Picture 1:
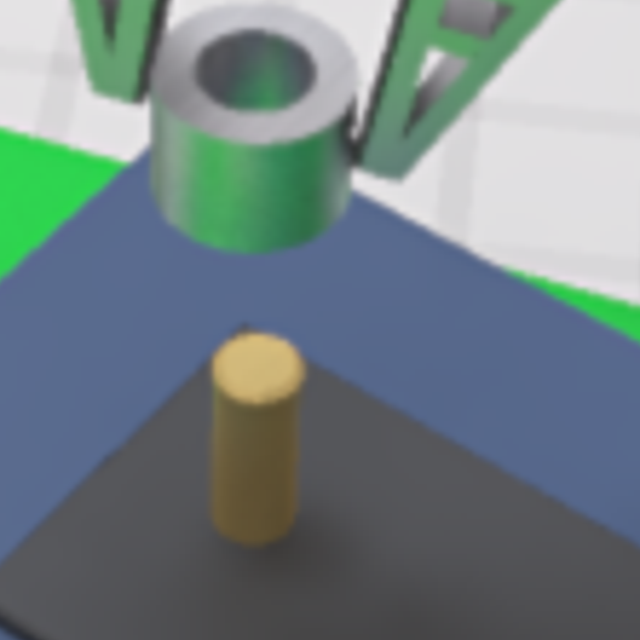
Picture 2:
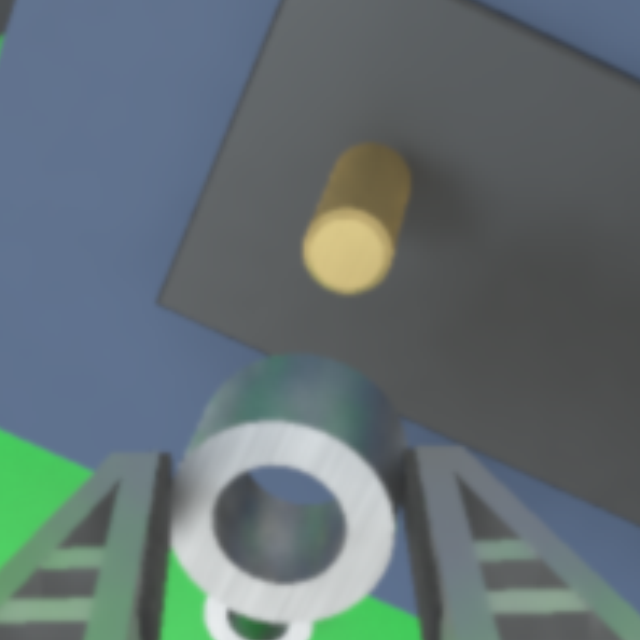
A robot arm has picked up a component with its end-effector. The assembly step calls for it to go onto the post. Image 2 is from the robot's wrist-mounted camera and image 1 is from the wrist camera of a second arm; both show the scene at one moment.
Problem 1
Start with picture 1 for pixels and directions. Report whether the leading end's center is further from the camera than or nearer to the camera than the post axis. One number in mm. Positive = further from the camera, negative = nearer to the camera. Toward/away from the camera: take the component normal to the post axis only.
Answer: -5.6
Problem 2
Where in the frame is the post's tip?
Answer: (258, 362)
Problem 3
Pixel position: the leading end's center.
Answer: (251, 184)
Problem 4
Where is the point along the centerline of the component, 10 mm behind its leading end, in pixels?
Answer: (254, 92)
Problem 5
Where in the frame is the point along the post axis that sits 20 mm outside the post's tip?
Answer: (263, 207)
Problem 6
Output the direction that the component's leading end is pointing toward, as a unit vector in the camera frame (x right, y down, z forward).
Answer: [-0.06, 0.63, 0.78]
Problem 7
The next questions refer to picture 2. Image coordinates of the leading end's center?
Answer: (303, 449)
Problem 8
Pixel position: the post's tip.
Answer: (346, 254)
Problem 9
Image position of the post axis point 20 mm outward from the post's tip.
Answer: (317, 340)
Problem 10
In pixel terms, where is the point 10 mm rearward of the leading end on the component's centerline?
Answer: (283, 510)
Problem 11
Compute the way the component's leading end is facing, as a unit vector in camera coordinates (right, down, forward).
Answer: [0.16, -0.48, 0.86]
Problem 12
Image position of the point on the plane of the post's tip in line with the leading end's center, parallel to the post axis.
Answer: (346, 312)
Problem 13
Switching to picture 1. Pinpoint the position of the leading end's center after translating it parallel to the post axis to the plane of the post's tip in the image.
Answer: (244, 408)
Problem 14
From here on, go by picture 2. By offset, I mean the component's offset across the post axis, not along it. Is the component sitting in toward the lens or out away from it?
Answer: out
